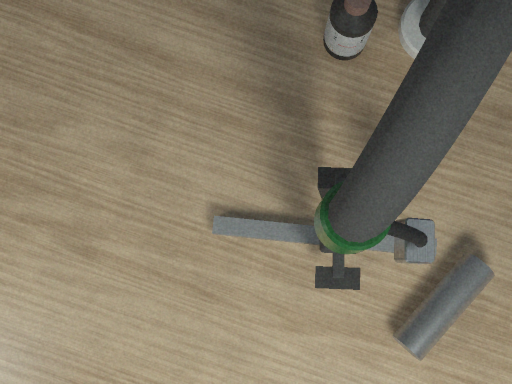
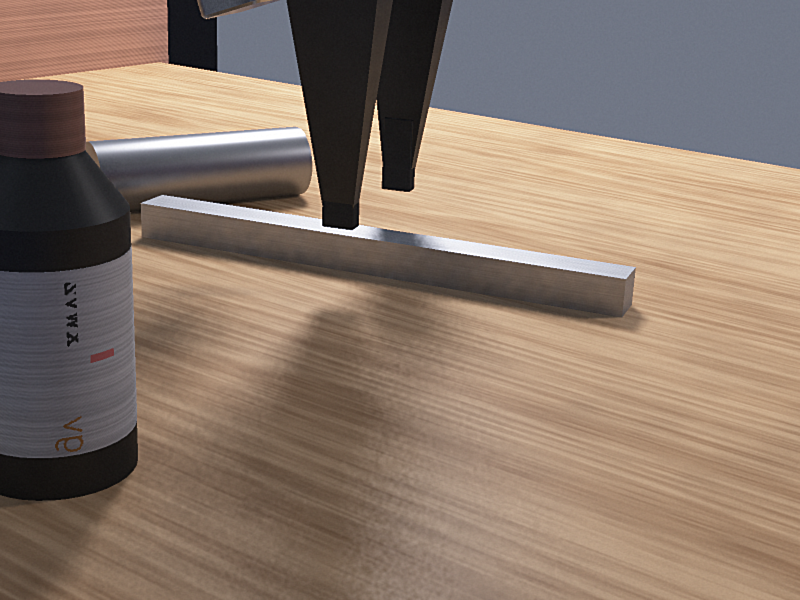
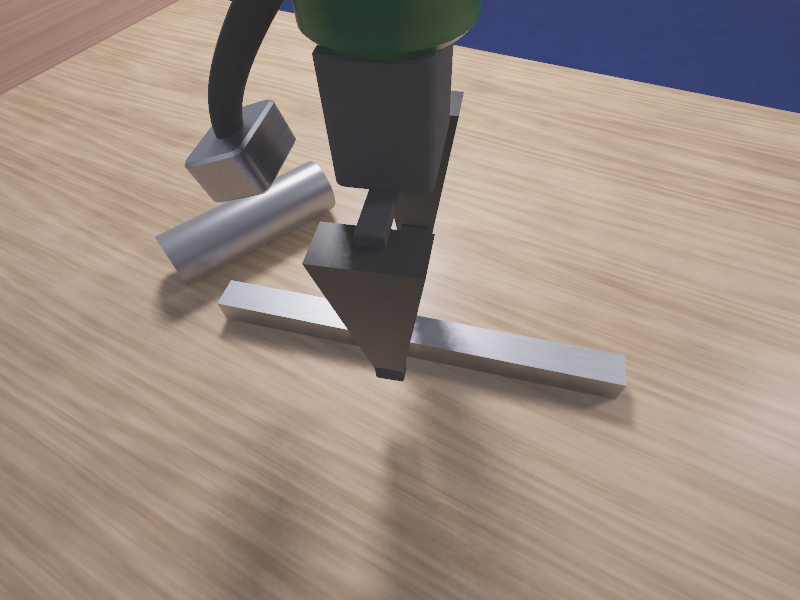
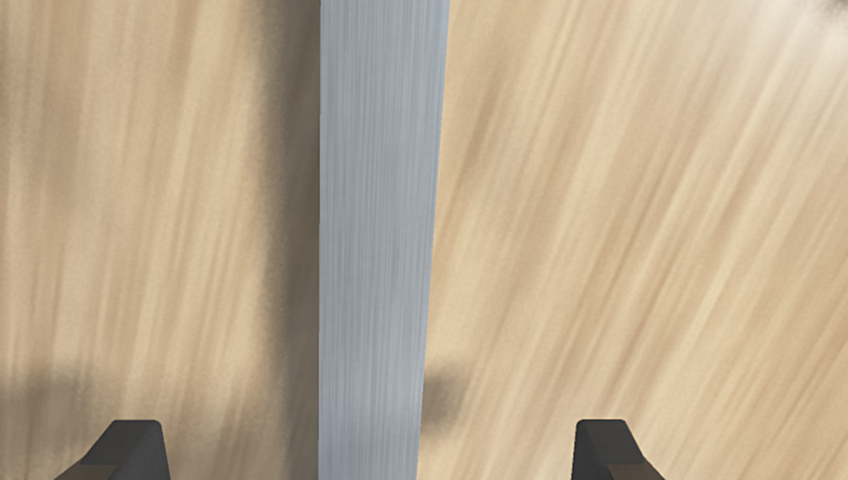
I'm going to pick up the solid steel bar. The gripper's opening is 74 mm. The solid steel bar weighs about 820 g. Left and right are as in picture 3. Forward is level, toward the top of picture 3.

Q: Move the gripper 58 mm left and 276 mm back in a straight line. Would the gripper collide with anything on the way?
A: Yes.
